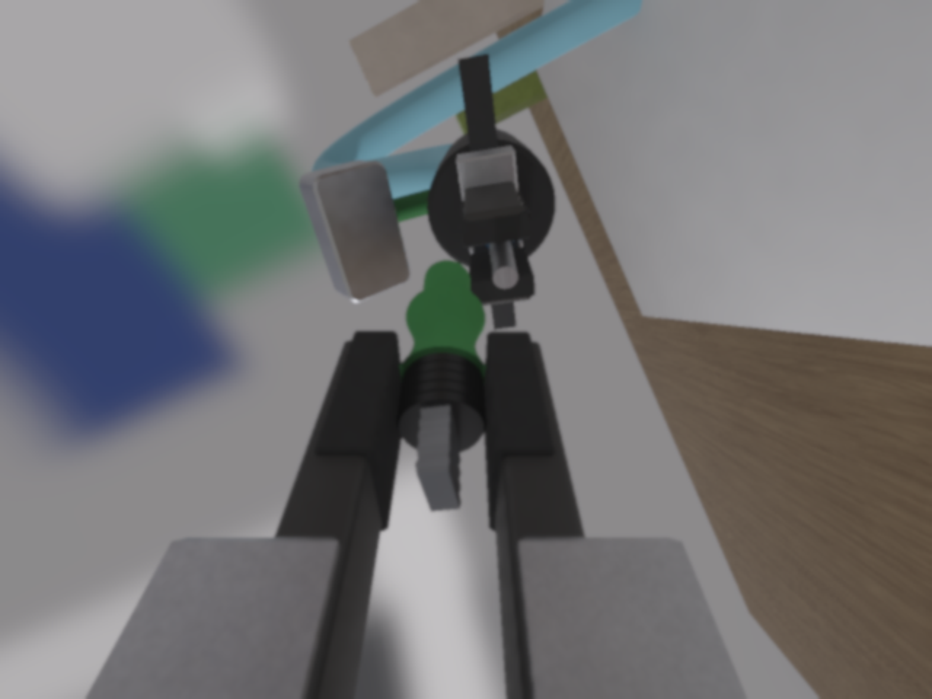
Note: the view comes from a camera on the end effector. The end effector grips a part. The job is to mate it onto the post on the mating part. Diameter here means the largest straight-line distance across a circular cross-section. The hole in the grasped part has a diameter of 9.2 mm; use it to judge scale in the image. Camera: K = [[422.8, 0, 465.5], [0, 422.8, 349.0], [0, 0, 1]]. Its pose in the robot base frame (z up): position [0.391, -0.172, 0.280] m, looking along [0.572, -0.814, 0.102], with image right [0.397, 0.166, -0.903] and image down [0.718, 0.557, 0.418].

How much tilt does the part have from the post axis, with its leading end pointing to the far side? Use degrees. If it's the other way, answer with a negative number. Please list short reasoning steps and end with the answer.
If it were straight, the part would be seen about 29° from end-on
It's seen about 29° from end-on
Its tail end leans 29 - 29 = 0°
Answer: 0

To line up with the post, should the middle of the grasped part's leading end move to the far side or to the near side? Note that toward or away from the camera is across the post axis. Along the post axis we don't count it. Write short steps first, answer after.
Leading end at (447, 280), post at (505, 277)
Gap along the axis ≈ 15.0 mm
Pushed straight on, it lands at (448, 258)
Its miss has a component of 23.4 px to the near side
Scale that way ≈ 2.67 px/mm
Offset = 23.4 / 2.67 = 8.8 mm
Answer: far side

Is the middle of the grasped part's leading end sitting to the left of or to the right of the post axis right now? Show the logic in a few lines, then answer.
Leading end at (447, 280), post at (505, 277)
Gap along the axis ≈ 15.0 mm
Pushed straight on, it lands at (448, 258)
Its miss has a component of 55.7 px left
Scale that way ≈ 2.96 px/mm
Offset = 55.7 / 2.96 = 18.8 mm
Answer: left

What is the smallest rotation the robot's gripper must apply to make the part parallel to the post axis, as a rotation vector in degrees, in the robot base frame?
[0, 0, 0]

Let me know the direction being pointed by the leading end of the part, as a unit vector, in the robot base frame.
[-0.01, -0.99, -0.17]

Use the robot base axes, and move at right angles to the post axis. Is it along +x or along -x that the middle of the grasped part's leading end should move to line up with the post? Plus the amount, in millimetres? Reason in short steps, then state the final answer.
Move right ≈ 18.8 mm, along [0.33, 0.16, -0.93]
Move to the far side ≈ 8.8 mm, along [0.94, -0.06, 0.33]
x: 18.8 × 0.33 + 8.8 × 0.94 = 14.5 mm
Answer: +x, 14.5 mm

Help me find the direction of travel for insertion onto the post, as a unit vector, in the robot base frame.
[0.00, -0.98, -0.17]

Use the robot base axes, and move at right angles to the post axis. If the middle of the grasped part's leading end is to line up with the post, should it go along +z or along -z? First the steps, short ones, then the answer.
Move right ≈ 18.8 mm, along [0.33, 0.16, -0.93]
Move to the far side ≈ 8.8 mm, along [0.94, -0.06, 0.33]
z: 18.8 × -0.93 + 8.8 × 0.33 = -14.6 mm
Answer: -z
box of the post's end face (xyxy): [493, 266, 517, 288]
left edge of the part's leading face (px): (424, 282)
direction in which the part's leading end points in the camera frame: [-0.02, -0.63, 0.78]
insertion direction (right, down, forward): [-0.01, -0.62, 0.78]
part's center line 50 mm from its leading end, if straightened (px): (440, 396)
